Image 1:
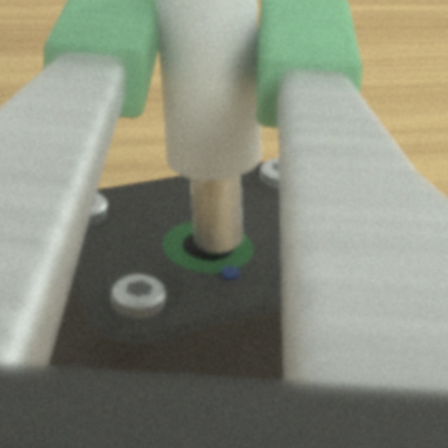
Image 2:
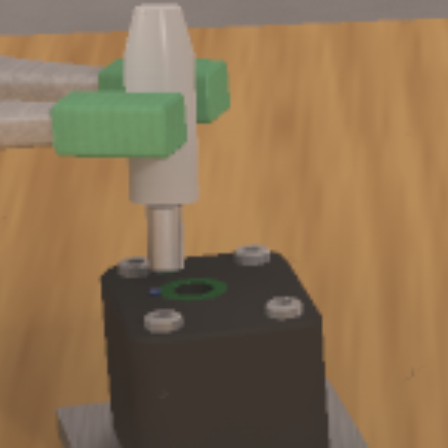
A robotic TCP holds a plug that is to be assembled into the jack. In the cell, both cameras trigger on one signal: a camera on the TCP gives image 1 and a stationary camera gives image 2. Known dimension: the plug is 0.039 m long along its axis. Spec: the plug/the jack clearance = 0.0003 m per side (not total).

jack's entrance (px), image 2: [193, 289]
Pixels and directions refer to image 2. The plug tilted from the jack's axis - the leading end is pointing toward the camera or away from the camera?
toward
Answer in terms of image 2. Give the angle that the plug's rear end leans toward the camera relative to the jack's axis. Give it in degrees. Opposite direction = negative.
-8
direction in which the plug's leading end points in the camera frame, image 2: [0.00, 0.95, 0.32]
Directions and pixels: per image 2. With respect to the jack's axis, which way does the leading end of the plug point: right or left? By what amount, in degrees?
left, 2°
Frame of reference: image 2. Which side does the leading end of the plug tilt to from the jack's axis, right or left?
left
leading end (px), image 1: [218, 243]
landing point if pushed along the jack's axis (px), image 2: [168, 290]
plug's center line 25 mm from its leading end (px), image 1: [208, 35]
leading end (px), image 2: [166, 273]
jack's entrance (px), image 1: [208, 246]
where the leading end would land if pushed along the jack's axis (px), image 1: [216, 265]
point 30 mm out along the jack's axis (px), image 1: [233, 3]
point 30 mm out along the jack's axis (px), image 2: [178, 94]
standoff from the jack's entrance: 2.8 mm
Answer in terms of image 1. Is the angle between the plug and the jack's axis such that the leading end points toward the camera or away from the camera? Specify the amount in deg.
0°
